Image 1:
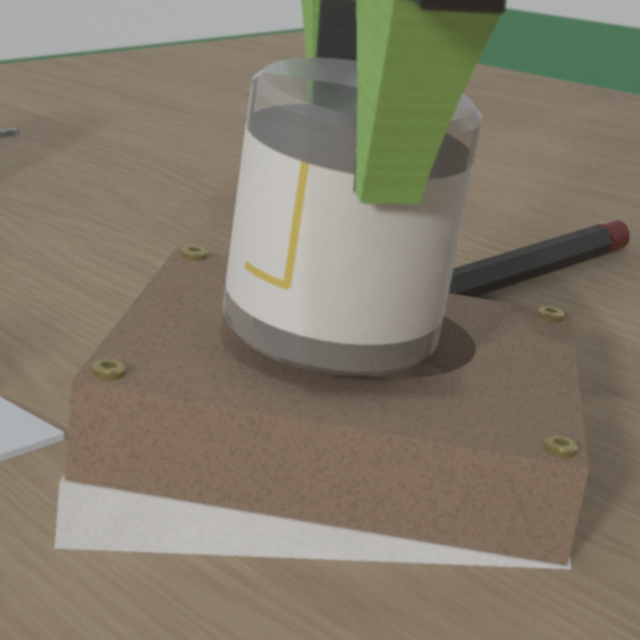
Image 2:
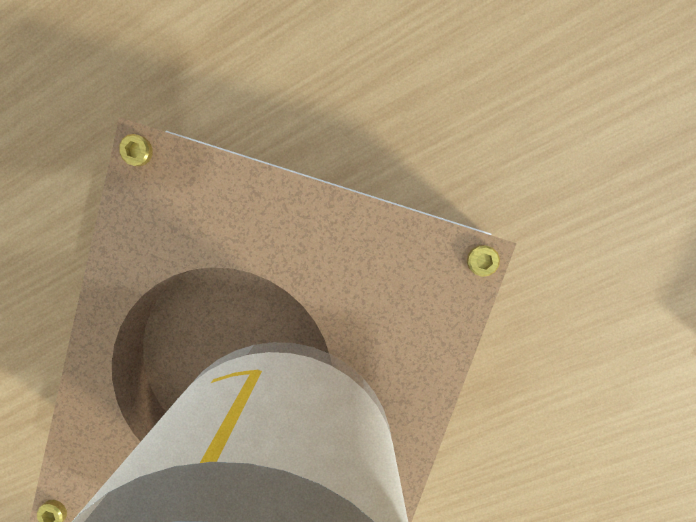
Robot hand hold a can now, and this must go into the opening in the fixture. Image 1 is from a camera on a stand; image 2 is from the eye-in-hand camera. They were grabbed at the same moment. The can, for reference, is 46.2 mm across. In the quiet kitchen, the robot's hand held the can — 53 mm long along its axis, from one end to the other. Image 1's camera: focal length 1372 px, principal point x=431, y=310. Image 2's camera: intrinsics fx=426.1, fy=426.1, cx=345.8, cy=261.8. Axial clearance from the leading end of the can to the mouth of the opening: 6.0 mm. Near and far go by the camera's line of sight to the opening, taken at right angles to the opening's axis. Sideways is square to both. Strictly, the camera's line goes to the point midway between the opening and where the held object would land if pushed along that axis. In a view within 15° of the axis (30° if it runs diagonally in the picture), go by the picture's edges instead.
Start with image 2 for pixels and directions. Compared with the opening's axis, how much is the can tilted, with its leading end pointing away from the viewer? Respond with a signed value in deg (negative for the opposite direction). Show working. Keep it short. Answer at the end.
Leading end at x=282, y=443
20 mm back along its center line: x=265, y=509
If it were straight, that would be at x=258, y=509
The difference has a component of 3.3 px toward the viewer
At about 5.37 px/mm, that's 3.3 / 5.37 = 0.6 mm
Its back end leans asin(0.6 / 20) = 2° that way, so its leading end points away from the viewer
Final answer: 2
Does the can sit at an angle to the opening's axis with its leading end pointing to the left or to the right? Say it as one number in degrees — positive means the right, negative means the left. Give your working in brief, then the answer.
Leading end at x=282, y=443
20 mm back along its center line: x=265, y=509
If it were straight, that would be at x=258, y=509
The difference has a component of 5.9 px to the right
At about 5.95 px/mm, that's 5.9 / 5.95 = 1.0 mm
Its back end leans asin(1.0 / 20) = 3° that way, so its leading end points to the left
Final answer: -3
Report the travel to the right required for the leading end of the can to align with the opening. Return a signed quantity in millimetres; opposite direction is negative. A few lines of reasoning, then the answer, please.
Leading end at x=282, y=443, opening at x=220, y=378
Gap along the axis ≈ 6.0 mm
Pushed straight in, it lands at x=287, y=428
Its miss has a component of 82.9 px to the right
Scale that way ≈ 4.4 px/mm
Offset = 82.9 / 4.4 = 18.8 mm
Final answer: -18.8
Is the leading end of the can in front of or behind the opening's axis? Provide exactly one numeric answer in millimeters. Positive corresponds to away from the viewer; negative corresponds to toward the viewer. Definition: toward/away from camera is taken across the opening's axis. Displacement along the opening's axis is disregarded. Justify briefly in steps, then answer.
Image 2: leading end at x=282, y=443, opening at x=220, y=378
Image 1: leading end at x=330, y=329, opening at x=365, y=331
Let g be the gap along the axis, d the offset away from image 2's camera, and s the offset to the right in image 2
s ≈ 18.8 mm
In image 2 it looks 2.1 mm out along the axis: 0.5 g + 0.85 d - 0.16 s = 2.1
In image 1 it looks -0.7 mm out along the axis: 0.93 g + 0.09 d - 0.35 s = -0.7
Solving: g = 6.1 mm, d = 2.4 mm
Final answer: 2.4
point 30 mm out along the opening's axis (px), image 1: x=384, y=204
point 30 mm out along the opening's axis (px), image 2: x=154, y=456
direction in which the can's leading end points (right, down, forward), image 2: [0.00, -0.13, 0.99]
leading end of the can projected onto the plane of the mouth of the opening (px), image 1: x=326, y=355
